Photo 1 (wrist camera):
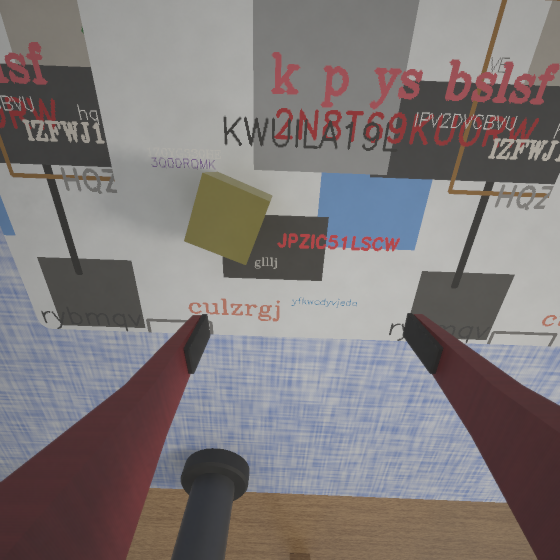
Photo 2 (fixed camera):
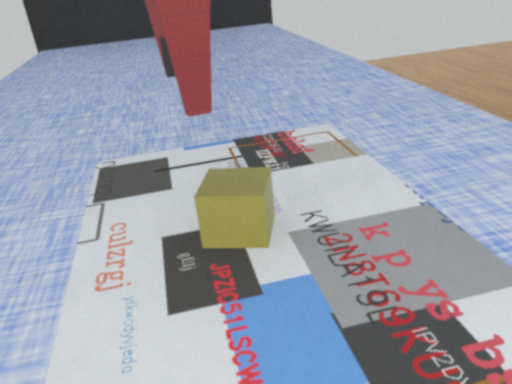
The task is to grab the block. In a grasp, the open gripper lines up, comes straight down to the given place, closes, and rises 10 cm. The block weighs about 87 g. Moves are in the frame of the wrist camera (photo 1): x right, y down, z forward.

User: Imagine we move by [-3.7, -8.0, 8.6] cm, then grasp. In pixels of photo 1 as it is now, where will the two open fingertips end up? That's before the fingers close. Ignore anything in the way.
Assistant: [191, 202] and [301, 201]

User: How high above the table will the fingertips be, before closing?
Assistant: 1.3 cm

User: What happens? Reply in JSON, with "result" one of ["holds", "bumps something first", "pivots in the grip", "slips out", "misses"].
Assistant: {"result": "holds"}

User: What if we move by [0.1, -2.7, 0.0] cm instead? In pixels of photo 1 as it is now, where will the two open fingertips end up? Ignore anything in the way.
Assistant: [211, 263] and [406, 262]

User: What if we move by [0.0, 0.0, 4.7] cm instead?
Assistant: [230, 311] and [366, 310]

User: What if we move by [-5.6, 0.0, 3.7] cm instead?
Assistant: [131, 313] and [276, 313]
